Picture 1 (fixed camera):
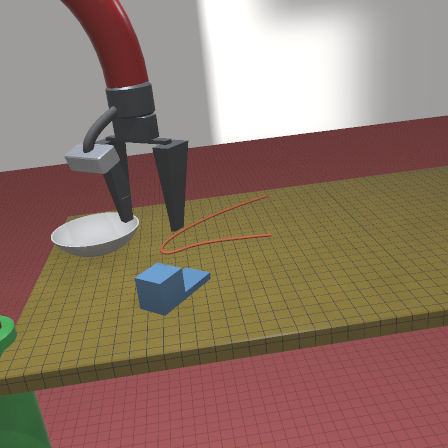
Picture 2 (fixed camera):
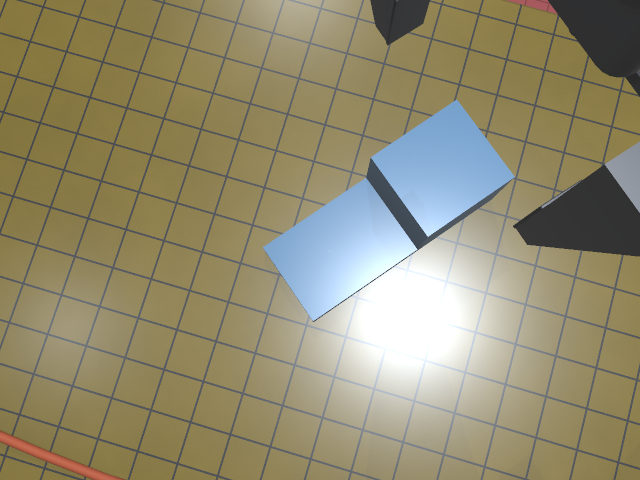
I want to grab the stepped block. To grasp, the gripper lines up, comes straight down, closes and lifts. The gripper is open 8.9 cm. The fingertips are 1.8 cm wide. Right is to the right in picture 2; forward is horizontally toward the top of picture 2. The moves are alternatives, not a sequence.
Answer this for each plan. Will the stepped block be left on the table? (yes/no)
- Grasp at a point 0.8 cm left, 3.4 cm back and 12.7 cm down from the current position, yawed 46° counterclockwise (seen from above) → yes
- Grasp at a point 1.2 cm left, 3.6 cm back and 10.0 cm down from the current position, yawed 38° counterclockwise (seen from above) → yes
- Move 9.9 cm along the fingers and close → no
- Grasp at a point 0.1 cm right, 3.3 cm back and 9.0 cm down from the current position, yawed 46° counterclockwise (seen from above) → yes
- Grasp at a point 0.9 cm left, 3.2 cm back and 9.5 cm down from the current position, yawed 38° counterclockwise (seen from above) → yes
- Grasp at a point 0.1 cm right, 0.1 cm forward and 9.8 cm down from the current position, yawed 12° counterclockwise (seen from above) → no
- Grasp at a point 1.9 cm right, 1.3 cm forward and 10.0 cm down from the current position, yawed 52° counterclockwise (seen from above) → yes
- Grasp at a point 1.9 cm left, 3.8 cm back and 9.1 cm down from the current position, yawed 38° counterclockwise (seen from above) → yes
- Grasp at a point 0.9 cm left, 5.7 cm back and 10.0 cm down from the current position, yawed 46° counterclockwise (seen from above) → yes
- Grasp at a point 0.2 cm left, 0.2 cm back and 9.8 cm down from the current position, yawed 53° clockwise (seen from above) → no
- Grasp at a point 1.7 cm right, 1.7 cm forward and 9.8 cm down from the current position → no
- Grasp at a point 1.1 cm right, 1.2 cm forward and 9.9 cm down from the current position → no
